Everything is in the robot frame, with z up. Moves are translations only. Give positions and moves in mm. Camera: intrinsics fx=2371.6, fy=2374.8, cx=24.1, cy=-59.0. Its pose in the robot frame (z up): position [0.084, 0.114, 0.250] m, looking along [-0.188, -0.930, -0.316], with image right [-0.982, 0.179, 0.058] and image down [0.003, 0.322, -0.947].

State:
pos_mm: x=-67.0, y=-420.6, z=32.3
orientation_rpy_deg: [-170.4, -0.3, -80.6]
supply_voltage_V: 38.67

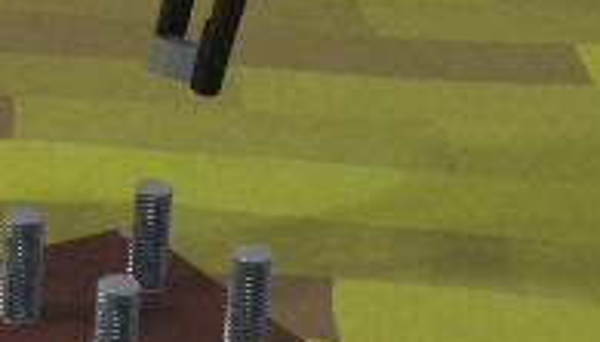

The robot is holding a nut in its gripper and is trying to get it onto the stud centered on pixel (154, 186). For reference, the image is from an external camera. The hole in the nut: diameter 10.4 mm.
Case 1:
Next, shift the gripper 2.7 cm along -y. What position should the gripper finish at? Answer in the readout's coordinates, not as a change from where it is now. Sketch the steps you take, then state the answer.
Now at x=-67.0, y=-420.6, z=32.3
Move by x=0.0, y=-27.0, z=0.0
x: -67.0 + 0.0 = -67.0
y: -420.6 - 27.0 = -447.6
z: 32.3 + 0.0 = 32.3
Answer: x=-67.0, y=-447.6, z=32.3
